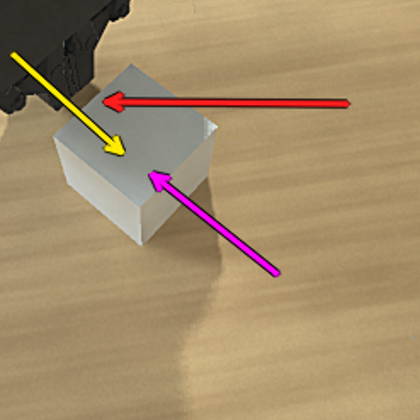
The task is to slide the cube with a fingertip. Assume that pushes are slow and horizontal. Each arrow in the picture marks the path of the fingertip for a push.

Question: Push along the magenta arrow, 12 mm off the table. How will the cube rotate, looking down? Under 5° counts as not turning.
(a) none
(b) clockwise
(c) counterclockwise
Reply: a
